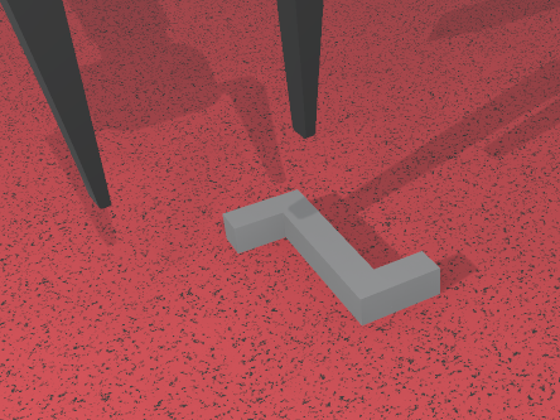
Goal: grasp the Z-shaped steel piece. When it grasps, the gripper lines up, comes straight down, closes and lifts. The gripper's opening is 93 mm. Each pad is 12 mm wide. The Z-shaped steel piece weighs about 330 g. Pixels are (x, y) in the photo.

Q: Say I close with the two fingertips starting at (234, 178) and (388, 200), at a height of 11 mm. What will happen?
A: The fingers miss it, and close on air.
